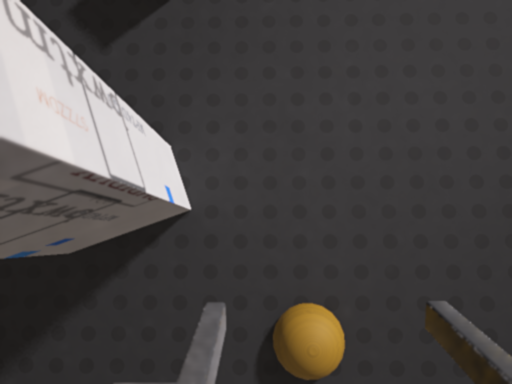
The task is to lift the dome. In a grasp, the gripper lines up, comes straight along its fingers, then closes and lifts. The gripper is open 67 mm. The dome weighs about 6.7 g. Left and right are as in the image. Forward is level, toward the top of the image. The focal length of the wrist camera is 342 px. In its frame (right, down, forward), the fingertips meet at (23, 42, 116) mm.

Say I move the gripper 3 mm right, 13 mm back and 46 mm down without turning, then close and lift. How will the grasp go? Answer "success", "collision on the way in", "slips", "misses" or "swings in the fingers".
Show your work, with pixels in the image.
Open fingertips: (242, 322) and (386, 321)
Their height above the table: 12 mm
Way in: clear.
The fingers overlap it by 6 mm from their tips.
They meet a corner or a slope.
That's too steep for friction to hold.
Answer: slips

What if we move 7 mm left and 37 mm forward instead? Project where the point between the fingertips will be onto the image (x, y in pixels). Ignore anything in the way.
(302, 206)

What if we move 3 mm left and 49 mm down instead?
(300, 292)

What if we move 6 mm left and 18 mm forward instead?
(304, 262)

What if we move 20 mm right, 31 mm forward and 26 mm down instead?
(358, 227)

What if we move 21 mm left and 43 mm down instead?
(263, 294)

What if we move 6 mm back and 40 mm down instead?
(309, 308)

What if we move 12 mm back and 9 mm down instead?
(321, 343)
